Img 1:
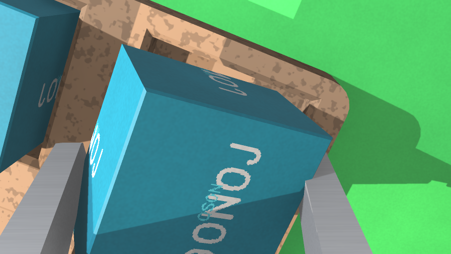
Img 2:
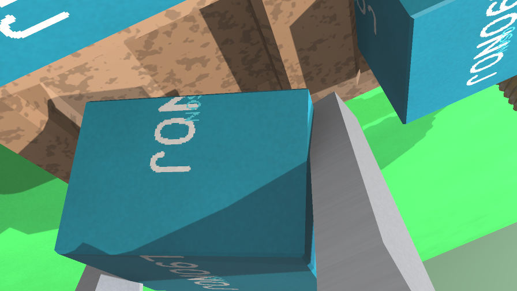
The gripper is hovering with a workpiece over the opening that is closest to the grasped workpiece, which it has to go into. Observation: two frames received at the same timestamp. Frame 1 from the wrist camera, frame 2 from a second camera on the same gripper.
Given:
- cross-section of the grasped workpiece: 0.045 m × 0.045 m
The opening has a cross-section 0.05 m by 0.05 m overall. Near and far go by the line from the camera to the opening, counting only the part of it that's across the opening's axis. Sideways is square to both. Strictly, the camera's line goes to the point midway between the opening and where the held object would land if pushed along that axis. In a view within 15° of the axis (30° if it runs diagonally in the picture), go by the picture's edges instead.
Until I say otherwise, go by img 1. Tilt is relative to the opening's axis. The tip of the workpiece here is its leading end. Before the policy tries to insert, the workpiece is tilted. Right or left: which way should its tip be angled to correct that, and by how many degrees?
Right, 24 degrees
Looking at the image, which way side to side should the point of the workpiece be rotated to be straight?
Right
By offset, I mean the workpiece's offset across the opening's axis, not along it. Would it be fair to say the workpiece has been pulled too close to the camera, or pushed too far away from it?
pulled
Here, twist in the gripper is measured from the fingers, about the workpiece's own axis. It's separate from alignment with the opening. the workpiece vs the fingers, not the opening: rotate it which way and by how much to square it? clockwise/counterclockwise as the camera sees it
counterclockwise, 23°
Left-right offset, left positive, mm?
7 mm
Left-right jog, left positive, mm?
-7 mm
